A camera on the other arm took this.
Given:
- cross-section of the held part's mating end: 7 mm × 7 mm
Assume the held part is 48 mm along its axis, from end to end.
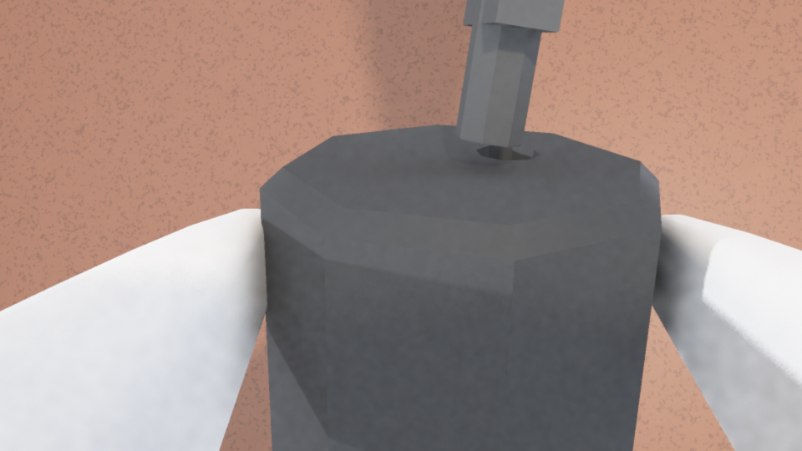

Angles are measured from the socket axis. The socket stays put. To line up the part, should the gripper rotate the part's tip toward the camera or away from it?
Rotate the tip 8° away from the camera.
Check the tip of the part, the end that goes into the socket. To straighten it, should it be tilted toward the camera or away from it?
Away from it
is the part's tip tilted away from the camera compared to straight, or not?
no
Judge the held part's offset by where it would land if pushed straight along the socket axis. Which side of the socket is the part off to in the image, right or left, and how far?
Left, 2.4 mm
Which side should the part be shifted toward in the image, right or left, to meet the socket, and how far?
Right, 2.4 mm
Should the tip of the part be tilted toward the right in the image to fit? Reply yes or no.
yes
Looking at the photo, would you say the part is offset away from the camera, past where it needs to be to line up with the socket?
No
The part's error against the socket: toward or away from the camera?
Toward
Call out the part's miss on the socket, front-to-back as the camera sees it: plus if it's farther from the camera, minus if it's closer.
-8.4 mm
